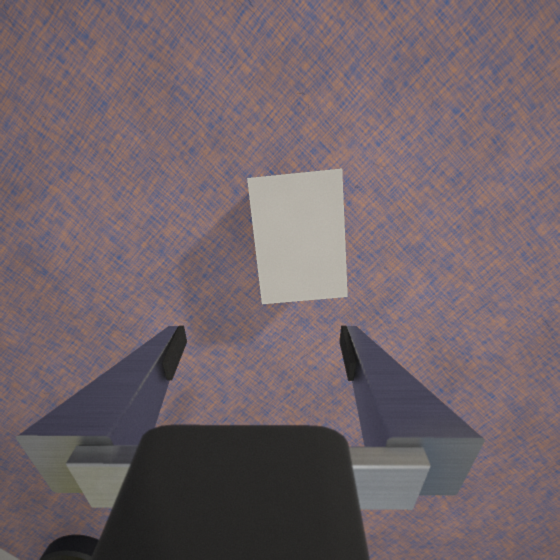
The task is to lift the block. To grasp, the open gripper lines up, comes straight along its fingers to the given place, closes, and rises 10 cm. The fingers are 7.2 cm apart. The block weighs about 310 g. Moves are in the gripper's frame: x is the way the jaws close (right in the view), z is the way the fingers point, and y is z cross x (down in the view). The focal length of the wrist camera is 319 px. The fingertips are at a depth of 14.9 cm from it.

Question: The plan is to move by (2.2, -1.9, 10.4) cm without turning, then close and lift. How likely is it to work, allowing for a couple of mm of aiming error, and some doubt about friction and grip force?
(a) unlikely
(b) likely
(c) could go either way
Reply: b
